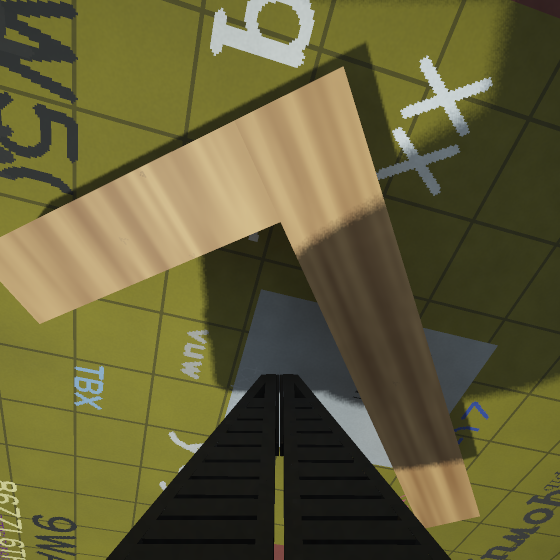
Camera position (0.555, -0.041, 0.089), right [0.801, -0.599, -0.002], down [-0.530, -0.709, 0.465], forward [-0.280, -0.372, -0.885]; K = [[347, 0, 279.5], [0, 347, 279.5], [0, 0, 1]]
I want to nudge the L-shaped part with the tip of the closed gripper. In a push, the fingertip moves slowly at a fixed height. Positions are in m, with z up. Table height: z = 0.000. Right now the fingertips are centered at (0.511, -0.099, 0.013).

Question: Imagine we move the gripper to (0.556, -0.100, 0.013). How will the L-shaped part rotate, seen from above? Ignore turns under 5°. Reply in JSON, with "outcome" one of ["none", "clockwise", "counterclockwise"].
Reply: {"outcome": "counterclockwise"}
